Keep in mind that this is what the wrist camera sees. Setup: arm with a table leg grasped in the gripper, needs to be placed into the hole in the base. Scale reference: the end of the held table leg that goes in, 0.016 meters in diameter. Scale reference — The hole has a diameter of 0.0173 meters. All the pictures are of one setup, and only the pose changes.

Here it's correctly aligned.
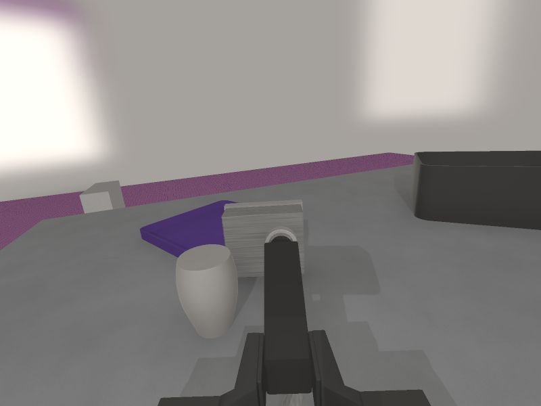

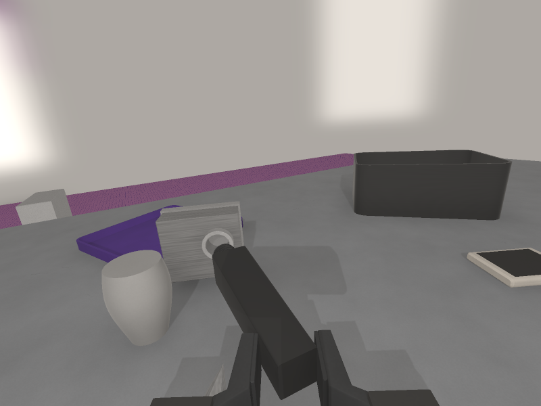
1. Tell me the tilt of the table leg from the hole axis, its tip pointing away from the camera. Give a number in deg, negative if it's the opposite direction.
4
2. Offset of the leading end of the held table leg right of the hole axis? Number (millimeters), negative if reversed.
5.0
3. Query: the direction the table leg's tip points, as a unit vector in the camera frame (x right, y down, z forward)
[-0.42, -0.25, 0.87]

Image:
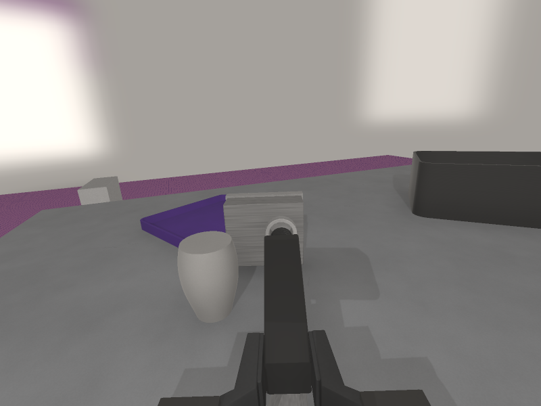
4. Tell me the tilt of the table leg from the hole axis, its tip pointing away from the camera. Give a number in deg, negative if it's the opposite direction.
-4
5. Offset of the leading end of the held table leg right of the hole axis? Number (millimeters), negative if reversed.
0.0
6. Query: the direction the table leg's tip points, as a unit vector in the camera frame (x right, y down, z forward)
[0.01, -0.37, 0.93]

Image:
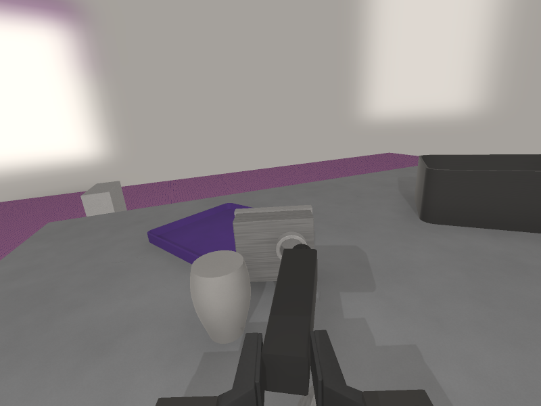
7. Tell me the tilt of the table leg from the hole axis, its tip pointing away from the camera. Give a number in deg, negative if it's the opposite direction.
6
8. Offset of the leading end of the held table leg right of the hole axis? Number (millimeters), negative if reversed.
6.8
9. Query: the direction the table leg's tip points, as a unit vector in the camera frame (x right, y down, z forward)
[0.18, -0.24, 0.96]

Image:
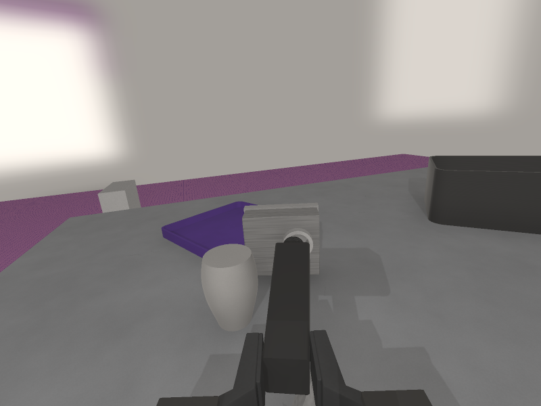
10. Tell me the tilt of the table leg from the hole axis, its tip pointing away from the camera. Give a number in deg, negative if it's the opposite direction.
0
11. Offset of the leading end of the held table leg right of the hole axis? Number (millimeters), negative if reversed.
-3.2
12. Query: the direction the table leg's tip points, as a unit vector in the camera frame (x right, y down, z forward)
[0.11, -0.30, 0.95]

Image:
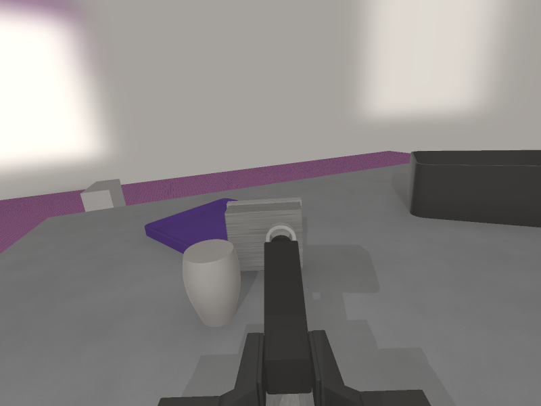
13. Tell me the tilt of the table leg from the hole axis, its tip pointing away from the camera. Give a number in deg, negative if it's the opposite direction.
0
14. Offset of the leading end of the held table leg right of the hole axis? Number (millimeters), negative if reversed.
-0.1
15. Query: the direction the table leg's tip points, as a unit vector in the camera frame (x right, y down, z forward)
[0.01, -0.31, 0.95]

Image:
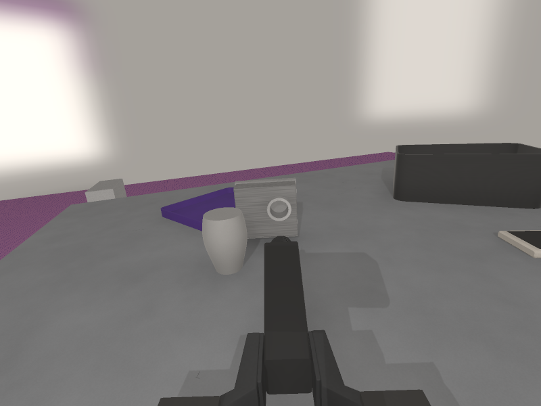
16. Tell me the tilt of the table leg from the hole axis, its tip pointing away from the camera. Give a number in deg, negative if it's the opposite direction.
0
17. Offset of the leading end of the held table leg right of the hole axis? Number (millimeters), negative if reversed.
0.1
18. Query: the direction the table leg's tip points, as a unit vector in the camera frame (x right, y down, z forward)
[0.01, -0.30, 0.95]

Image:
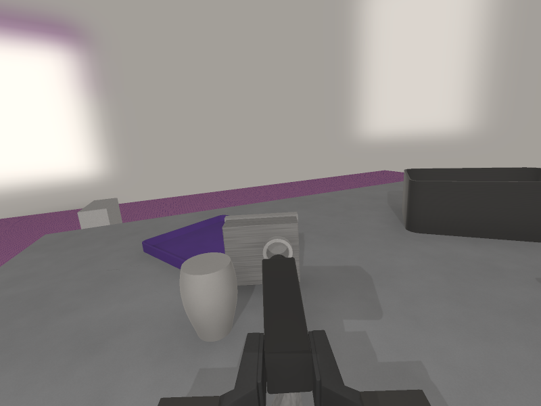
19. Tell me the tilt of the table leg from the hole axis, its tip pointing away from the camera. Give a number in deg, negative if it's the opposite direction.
6
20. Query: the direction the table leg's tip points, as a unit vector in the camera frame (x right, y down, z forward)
[-0.01, -0.14, 0.99]
